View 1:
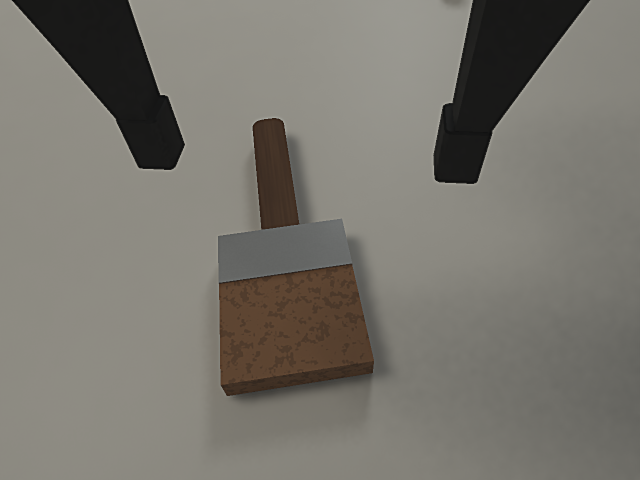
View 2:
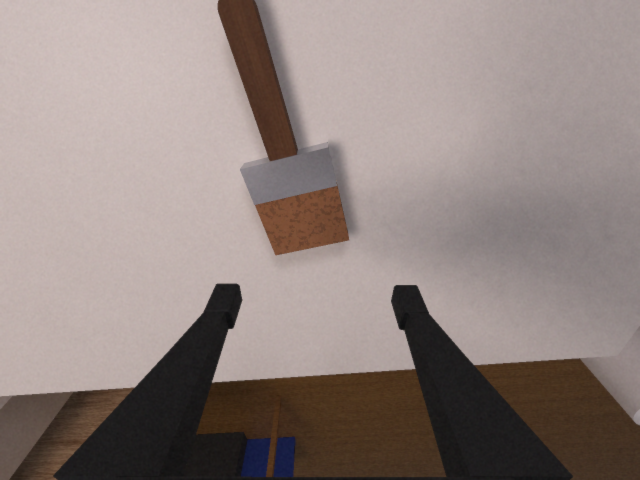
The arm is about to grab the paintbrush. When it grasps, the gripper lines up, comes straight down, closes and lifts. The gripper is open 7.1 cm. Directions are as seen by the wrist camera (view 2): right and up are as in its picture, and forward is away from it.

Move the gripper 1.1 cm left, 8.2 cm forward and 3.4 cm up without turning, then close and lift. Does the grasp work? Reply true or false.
true
